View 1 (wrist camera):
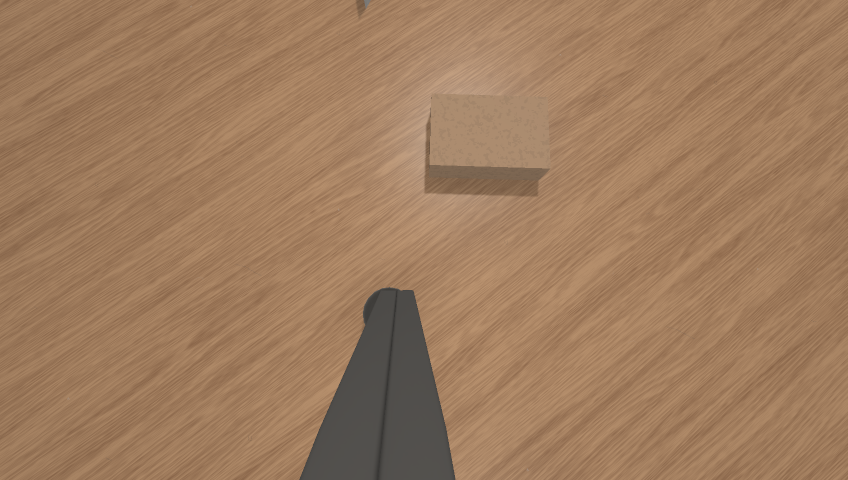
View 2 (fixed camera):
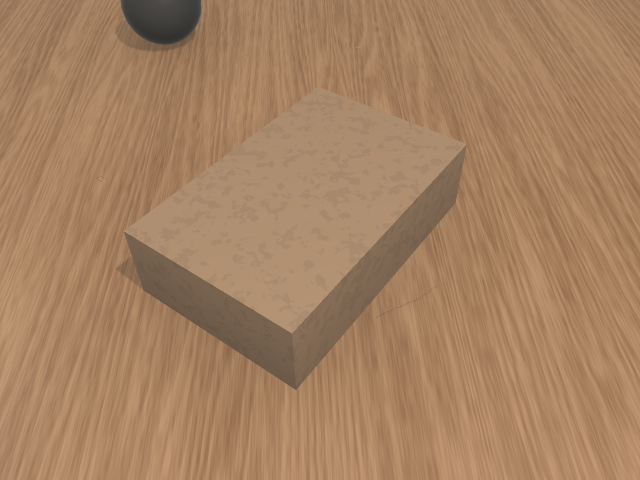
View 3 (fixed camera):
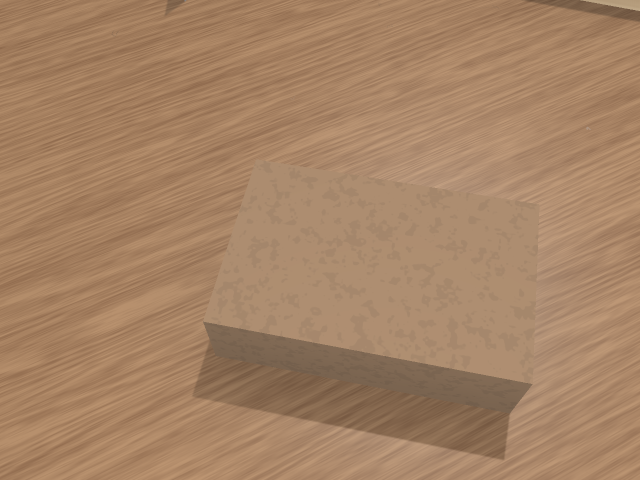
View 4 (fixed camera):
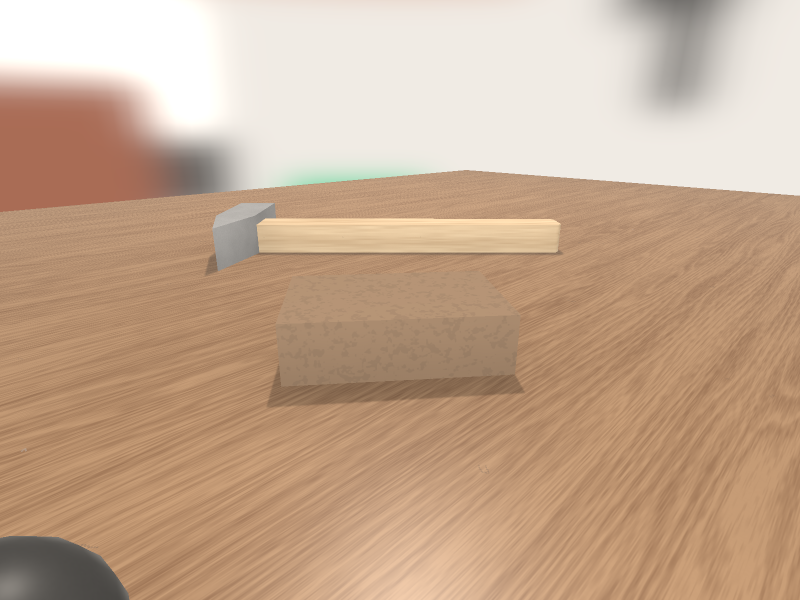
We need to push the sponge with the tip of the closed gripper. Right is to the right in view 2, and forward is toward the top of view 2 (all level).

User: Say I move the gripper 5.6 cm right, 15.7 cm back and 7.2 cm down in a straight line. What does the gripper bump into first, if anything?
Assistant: Nothing
